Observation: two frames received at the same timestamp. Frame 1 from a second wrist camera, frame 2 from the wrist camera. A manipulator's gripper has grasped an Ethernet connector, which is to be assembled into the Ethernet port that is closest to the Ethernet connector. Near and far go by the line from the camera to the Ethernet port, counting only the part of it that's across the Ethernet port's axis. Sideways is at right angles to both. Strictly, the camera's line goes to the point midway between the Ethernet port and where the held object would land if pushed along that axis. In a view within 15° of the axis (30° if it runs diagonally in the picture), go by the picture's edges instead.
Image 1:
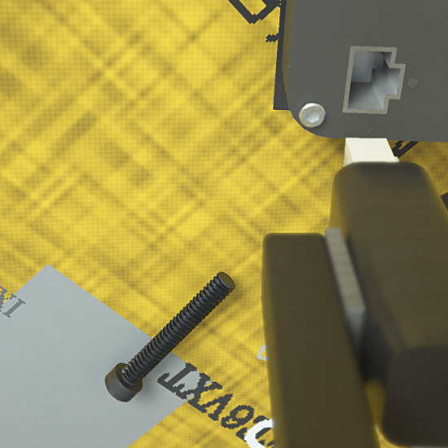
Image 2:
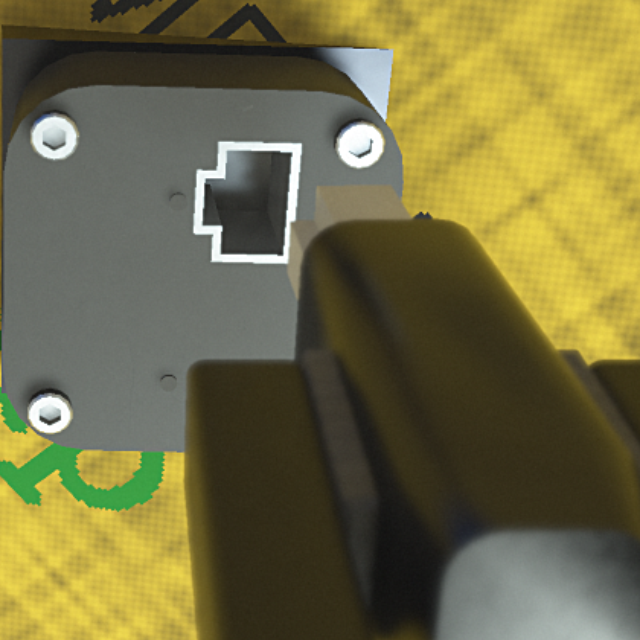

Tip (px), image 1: [362, 169]
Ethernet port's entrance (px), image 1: [369, 80]
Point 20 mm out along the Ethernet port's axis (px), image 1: [388, 122]
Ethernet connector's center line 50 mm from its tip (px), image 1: [431, 373]
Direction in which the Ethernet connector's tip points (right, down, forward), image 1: [0.03, -0.45, 0.89]
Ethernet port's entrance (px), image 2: [255, 203]
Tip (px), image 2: [348, 244]
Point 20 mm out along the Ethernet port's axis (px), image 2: [279, 270]
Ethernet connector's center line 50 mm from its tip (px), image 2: [519, 594]
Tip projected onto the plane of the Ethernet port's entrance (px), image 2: [303, 156]
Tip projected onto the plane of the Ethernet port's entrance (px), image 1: [341, 105]

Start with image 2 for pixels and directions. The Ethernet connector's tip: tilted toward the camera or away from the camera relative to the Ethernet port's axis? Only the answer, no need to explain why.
Toward

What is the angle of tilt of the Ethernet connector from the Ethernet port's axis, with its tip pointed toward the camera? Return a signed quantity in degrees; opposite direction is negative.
2

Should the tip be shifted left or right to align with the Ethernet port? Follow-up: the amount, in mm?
Left, 6.8 mm

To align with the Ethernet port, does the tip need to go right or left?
Left

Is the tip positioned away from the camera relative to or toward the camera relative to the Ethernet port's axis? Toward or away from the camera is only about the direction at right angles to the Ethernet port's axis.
Toward

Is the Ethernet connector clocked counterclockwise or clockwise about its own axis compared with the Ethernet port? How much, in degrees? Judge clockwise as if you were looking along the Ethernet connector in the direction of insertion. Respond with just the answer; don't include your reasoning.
Counterclockwise, 2°

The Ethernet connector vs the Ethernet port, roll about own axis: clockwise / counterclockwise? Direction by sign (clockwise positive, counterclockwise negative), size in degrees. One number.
-2
